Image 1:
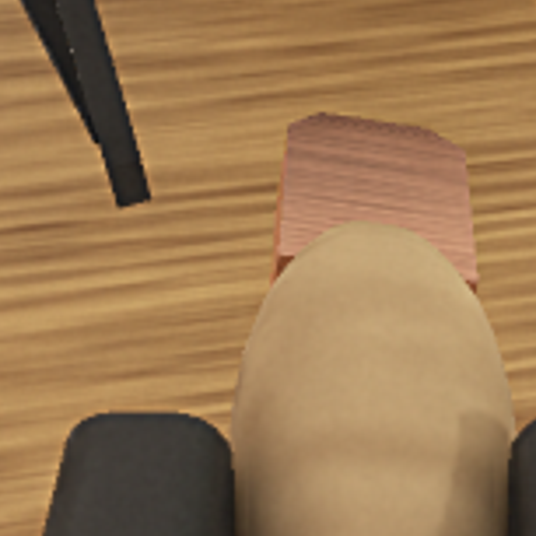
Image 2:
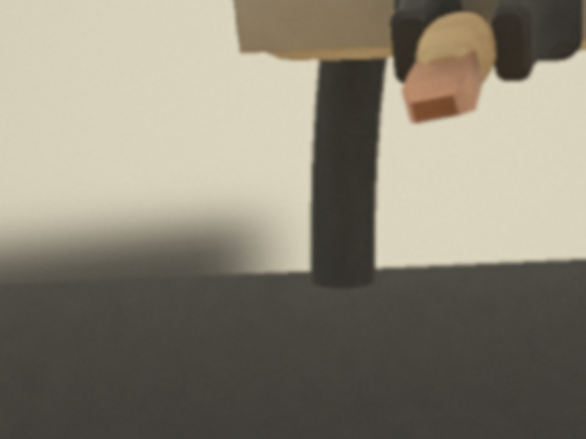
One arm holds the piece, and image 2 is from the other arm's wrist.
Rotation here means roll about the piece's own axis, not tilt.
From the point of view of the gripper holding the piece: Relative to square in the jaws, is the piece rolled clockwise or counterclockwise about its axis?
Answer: Clockwise
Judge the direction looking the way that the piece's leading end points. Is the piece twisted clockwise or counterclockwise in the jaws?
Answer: Clockwise
